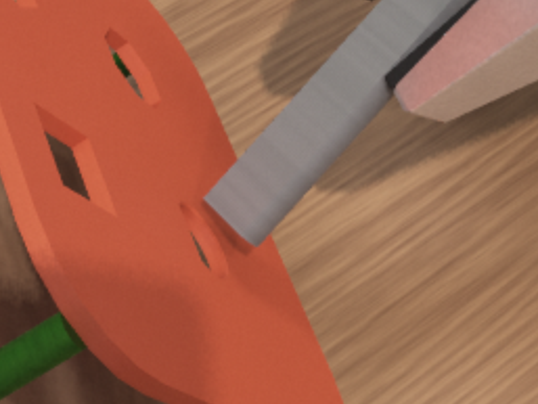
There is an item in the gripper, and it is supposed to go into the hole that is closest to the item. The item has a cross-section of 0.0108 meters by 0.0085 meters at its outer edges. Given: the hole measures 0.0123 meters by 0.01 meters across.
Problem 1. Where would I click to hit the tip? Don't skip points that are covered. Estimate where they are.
(230, 222)

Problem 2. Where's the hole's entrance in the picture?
(203, 240)

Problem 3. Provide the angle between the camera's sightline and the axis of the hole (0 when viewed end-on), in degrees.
74°

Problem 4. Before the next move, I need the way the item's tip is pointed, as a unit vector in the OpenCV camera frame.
[-0.67, 0.74, 0.02]

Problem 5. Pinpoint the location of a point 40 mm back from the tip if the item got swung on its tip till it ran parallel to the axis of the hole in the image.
(464, 80)

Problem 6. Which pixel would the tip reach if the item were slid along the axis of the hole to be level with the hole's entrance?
(207, 236)

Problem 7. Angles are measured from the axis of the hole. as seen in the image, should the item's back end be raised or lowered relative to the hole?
it should be lowered.

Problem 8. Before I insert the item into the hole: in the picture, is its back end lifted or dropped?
Lifted

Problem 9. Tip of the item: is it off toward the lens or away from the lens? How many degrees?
Toward the lens, 9°

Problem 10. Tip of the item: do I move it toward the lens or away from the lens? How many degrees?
Away from the lens, 9°

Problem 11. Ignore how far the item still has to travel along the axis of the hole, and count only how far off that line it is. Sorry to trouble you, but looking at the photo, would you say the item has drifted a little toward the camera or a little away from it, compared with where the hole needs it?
away
